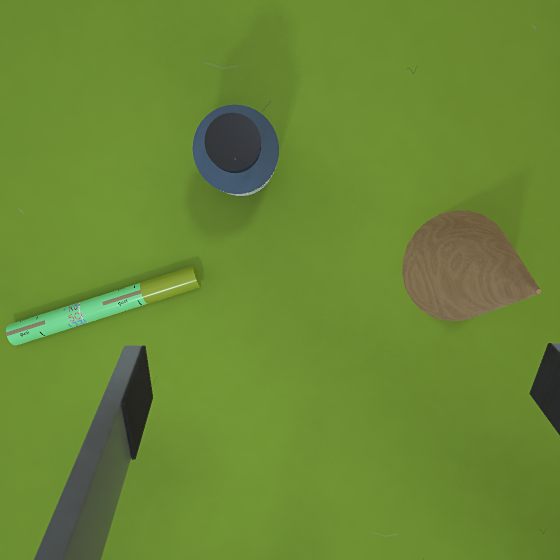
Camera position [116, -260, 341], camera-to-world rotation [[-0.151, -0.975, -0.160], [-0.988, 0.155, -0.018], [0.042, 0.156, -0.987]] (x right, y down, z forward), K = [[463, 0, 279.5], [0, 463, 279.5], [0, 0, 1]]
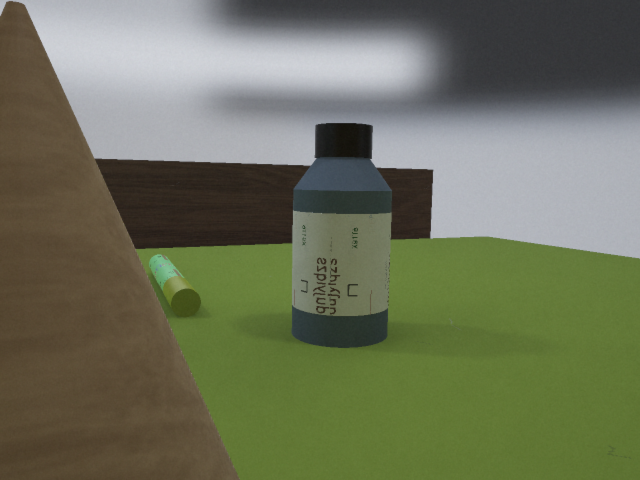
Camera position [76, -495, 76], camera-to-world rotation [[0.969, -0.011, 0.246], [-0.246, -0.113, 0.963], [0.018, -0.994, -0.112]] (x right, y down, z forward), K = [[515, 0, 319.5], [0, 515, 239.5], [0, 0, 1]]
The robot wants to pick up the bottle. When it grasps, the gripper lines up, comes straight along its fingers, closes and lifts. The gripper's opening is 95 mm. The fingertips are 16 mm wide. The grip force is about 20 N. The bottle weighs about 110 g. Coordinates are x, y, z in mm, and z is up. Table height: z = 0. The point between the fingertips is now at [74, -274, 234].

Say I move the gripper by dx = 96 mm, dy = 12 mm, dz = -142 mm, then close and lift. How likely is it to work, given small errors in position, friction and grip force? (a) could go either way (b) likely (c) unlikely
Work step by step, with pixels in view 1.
Open fingertips: [155, 99] and [341, 102]
Their height above the table: 92 mm
Way in: clear.
The fingers overlap it by 15 mm from their tips.
They only catch its edge, so the first finger pushes it aside.
Answer: c
